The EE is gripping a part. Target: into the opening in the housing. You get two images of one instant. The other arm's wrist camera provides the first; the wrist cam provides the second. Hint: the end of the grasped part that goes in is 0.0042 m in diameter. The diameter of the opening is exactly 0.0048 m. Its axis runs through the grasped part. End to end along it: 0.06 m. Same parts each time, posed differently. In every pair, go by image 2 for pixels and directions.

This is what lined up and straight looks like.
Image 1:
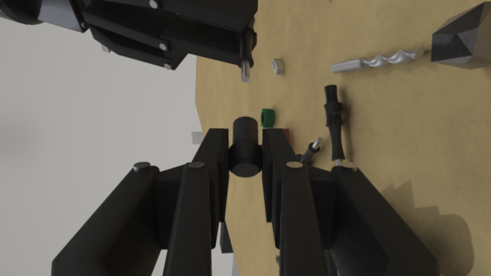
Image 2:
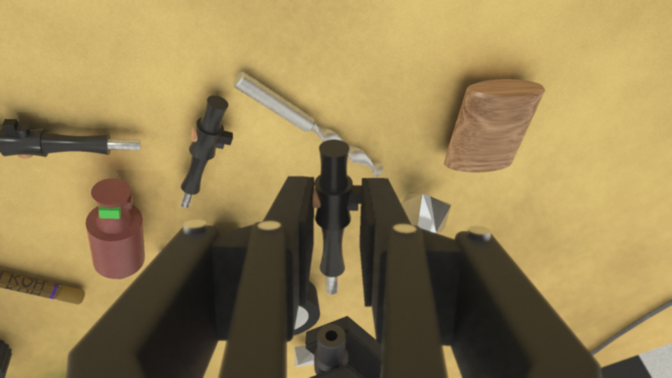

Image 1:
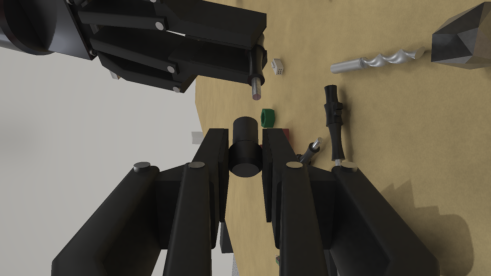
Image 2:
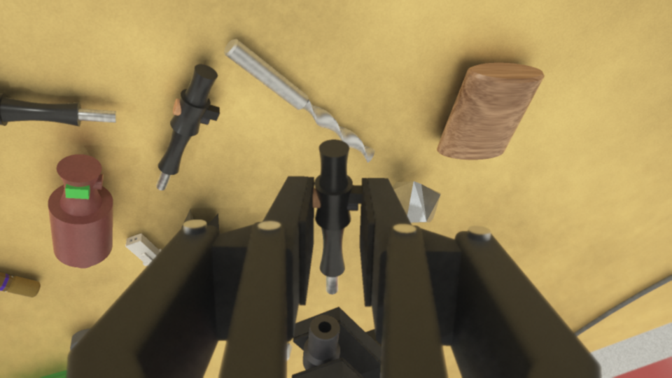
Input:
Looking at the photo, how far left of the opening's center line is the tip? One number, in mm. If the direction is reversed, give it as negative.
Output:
-1
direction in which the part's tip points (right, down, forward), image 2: [-0.01, 0.76, 0.65]
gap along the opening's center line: 15 mm

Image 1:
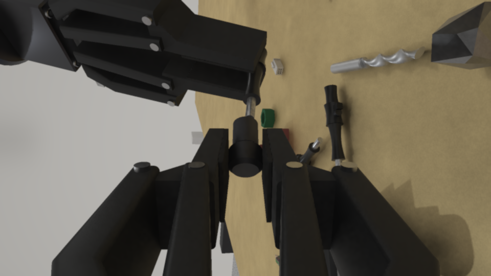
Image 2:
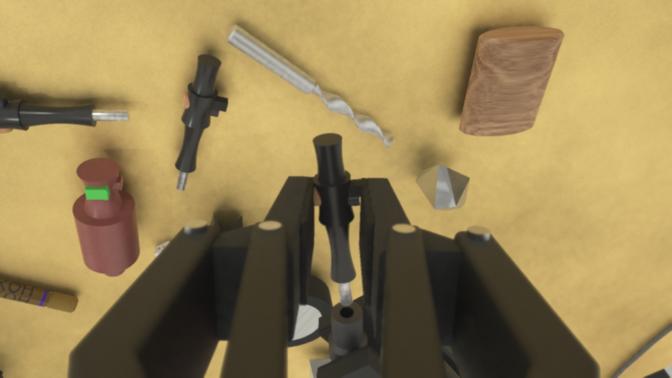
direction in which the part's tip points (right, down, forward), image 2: [0.10, 0.86, 0.51]
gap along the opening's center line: 3 mm
